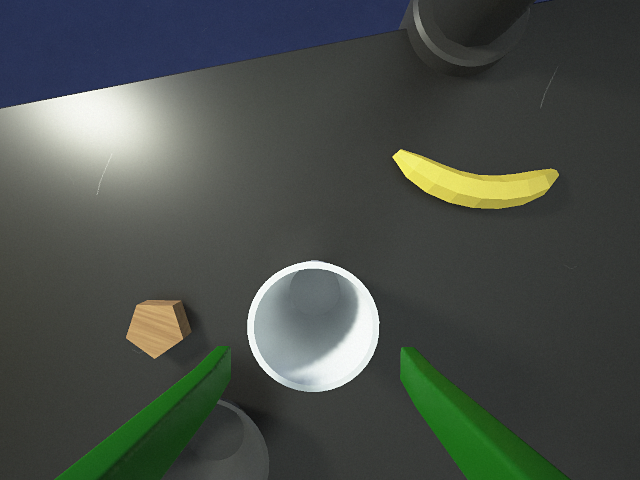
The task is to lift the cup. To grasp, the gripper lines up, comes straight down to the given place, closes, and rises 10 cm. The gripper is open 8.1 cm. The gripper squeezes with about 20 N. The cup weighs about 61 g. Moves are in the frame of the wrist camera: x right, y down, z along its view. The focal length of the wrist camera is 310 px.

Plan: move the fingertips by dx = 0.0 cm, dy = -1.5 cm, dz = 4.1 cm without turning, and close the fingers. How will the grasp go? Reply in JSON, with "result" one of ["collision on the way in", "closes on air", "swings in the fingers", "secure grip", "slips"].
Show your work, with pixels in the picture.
Open fingertips: [250, 312] and [383, 313]
Their height above the table: 7.3 cm
Way in: clear.
The fingers overlap it by 2.4 cm from their tips.
Width at the pads: 6.9 cm
Once gripped, the pads press on it about 5° from head-on.
Weight: about 61 g
Center of mass: [314, 303], 0.1 cm horizontally from the middle of where it's gripped
The pads can hold that.
Answer: {"result": "secure grip"}

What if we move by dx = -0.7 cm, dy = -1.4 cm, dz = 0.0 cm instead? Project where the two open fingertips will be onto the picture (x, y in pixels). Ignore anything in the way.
[215, 334] and [384, 335]

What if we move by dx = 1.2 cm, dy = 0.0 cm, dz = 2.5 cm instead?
[265, 345] and [410, 345]
